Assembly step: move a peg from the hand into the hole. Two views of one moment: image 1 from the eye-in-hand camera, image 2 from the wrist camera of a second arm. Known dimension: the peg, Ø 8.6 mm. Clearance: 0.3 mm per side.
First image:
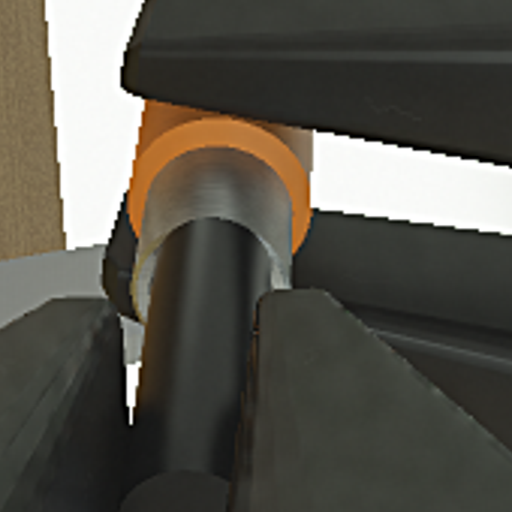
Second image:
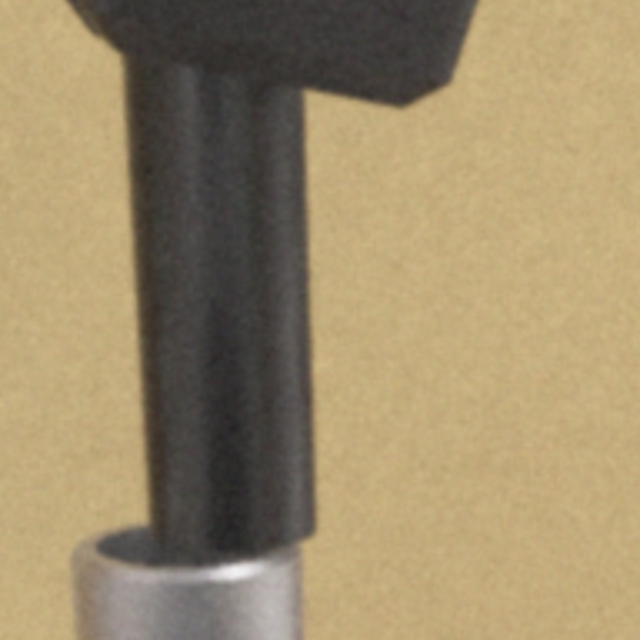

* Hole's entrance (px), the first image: x=210, y=294
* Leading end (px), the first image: x=213, y=269
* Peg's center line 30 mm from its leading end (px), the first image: x=191, y=496
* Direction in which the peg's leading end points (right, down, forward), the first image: [-0.04, -0.53, 0.85]
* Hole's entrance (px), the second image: x=186, y=543
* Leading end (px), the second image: x=233, y=531
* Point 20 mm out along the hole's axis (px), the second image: x=164, y=127
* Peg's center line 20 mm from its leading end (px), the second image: x=215, y=113
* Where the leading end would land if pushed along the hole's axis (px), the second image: x=233, y=542
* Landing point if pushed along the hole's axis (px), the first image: x=213, y=265
